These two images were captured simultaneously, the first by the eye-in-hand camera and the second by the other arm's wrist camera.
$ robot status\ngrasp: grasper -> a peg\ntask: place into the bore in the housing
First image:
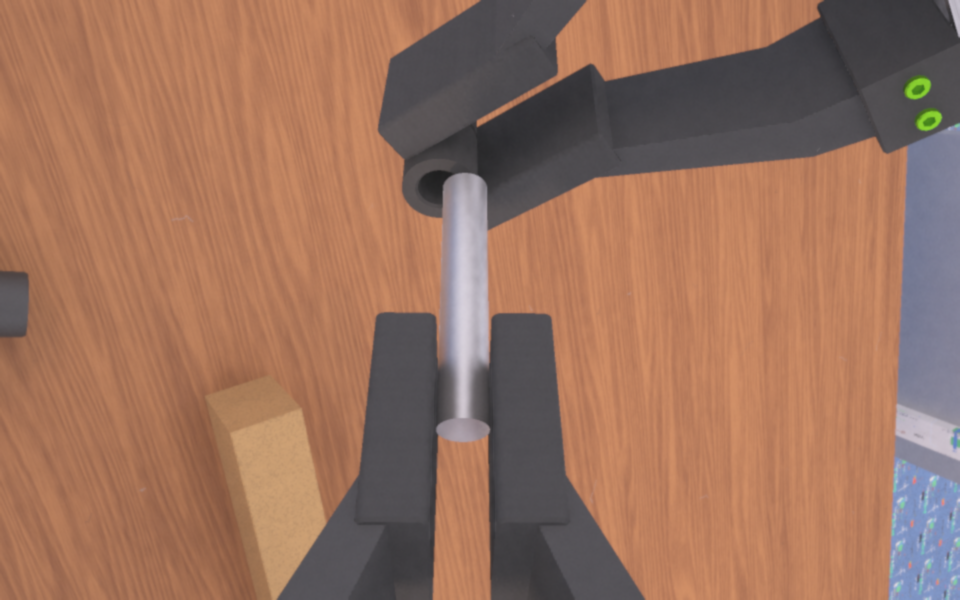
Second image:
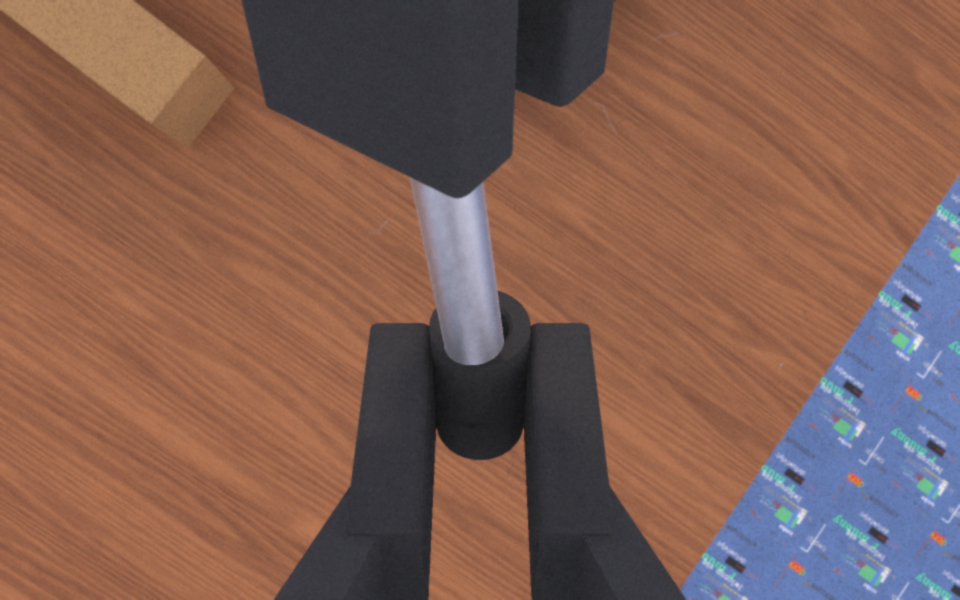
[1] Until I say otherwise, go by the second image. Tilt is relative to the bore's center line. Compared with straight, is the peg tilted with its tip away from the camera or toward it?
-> It's tilted with its tip toward the camera.
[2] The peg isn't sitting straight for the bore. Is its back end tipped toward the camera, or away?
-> Away
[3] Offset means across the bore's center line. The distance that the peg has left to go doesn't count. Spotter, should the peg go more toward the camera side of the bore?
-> No
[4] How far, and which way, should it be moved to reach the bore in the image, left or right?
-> 1 mm right
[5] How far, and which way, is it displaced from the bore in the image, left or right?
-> 1 mm left
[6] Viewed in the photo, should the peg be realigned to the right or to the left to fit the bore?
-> Right
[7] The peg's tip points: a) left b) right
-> b
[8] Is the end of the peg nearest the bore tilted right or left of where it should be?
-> right
